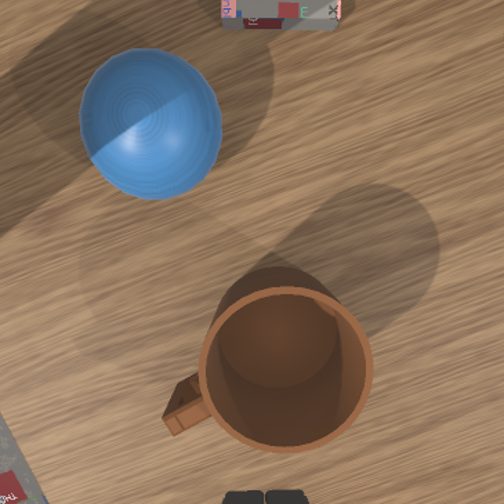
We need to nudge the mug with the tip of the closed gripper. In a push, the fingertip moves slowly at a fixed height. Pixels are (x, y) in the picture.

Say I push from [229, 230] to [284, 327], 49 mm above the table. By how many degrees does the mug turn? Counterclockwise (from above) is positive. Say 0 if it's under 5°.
-25
